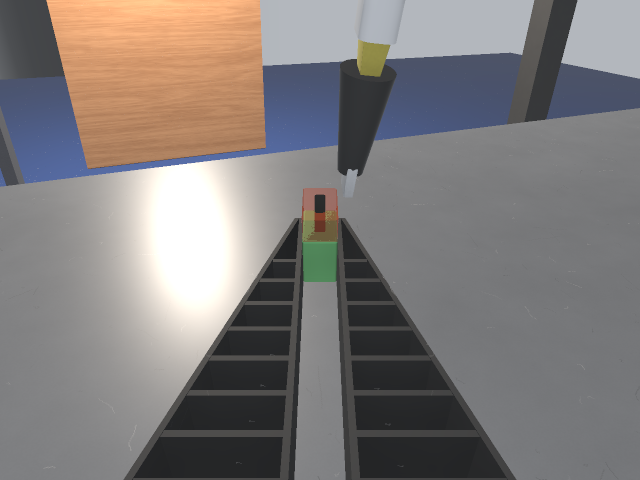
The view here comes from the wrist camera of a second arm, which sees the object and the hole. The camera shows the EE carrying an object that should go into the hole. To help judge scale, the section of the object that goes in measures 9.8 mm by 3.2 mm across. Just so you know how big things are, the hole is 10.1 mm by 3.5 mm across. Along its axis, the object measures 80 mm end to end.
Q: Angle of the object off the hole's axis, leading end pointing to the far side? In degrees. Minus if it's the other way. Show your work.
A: If it were straight, the object would be seen about 57° from end-on
It's seen about 58° from end-on
Its back end leans 58 - 57 = 1° to the far side, so its leading end points to the near side
Answer: -1

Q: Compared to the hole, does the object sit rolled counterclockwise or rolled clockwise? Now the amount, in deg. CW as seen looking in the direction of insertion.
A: counterclockwise, 3 degrees

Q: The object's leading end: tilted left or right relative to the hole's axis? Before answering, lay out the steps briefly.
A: Leading end at [346, 189]
50 mm back along its center line: [375, 31]
If it were straight, that would be at [353, 30]
The difference has a component of 21.9 px right
At about 3.78 px/mm, that's 21.9 / 3.78 = 5.8 mm
Its back end leans asin(5.8 / 50) = 7° that way, so its leading end points left
Answer: left

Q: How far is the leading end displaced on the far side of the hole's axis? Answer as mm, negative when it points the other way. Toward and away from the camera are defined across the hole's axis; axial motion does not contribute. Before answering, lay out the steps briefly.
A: Leading end at [346, 189], hole at [319, 203]
Gap along the axis ≈ 0.3 mm
Pushed straight in, it lands at [346, 190]
Its miss has a component of 13.6 px to the far side
Scale that way ≈ 1.72 px/mm
Offset = 13.6 / 1.72 = 7.9 mm
Answer: 7.9

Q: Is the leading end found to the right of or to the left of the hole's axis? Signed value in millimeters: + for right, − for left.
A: 8.6

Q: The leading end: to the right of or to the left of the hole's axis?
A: right

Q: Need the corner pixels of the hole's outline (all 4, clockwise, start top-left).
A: [314, 194], [325, 194], [325, 212], [314, 212]

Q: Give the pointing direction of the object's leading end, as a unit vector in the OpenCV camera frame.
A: [-0.12, 0.77, 0.63]
